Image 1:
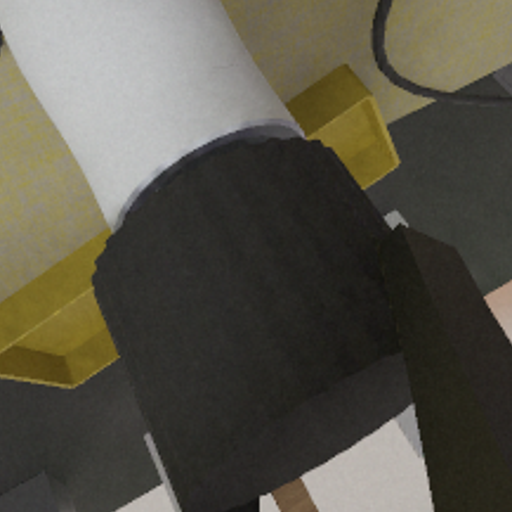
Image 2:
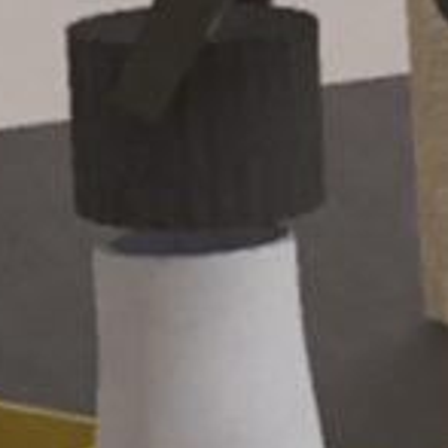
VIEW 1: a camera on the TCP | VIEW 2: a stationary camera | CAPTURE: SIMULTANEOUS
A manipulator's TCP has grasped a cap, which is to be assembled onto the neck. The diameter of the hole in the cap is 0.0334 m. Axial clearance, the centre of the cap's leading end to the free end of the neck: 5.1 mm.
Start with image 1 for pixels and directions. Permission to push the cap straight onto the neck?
Not yet. Swing the cap's tail end 2° to the far side, pivoting on its leading end. Shift the cap 2 mm right. Then push it straight on.

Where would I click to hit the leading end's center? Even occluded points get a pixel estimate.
(221, 231)

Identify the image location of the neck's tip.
(215, 195)

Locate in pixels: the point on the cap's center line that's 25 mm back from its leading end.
(315, 399)

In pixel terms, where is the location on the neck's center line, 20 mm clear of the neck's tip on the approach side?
(287, 317)

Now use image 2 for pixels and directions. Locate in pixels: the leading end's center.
(200, 204)

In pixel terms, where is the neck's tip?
(192, 238)

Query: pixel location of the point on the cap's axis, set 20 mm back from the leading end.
(194, 78)

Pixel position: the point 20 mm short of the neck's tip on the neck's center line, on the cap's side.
(183, 111)

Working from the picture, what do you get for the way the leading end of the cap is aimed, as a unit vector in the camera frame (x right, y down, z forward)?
[0.04, 0.96, 0.27]

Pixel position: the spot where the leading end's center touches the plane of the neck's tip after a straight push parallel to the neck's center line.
(202, 236)

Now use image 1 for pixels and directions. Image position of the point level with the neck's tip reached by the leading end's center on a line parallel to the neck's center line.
(204, 202)

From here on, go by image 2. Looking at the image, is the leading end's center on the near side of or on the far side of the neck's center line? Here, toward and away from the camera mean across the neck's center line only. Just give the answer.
Far side

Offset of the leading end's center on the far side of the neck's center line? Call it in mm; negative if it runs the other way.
+1
